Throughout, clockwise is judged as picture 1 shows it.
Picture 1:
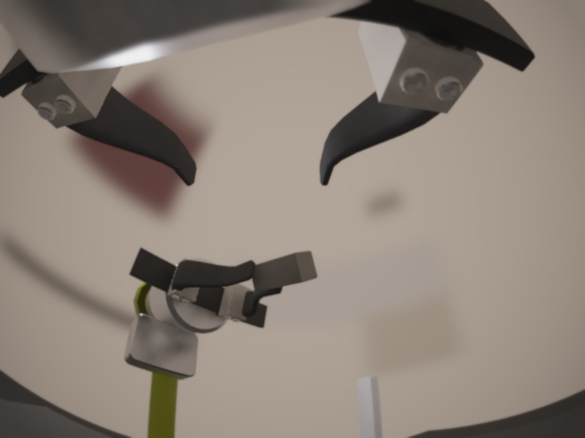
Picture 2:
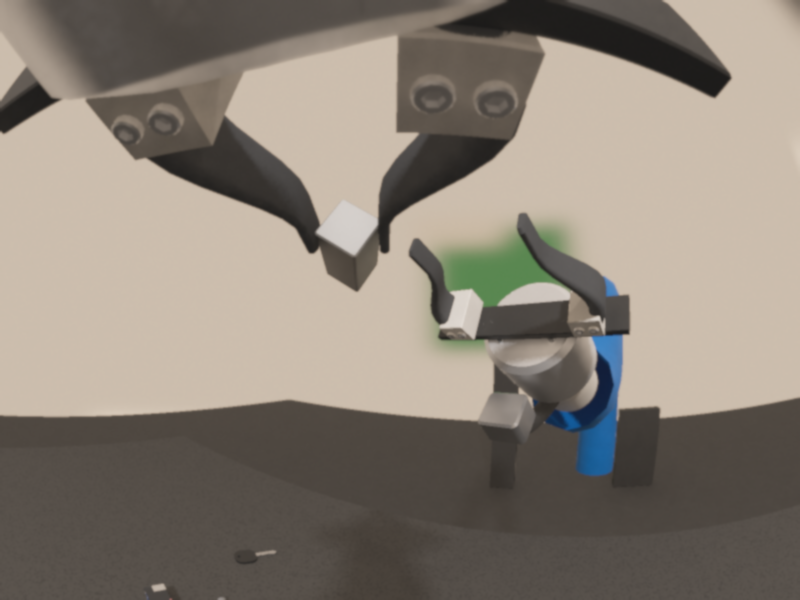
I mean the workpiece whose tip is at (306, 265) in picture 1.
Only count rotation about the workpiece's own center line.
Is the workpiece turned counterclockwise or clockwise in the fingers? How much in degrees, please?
counterclockwise, 31.1 degrees
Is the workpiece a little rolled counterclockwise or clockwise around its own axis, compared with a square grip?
counterclockwise
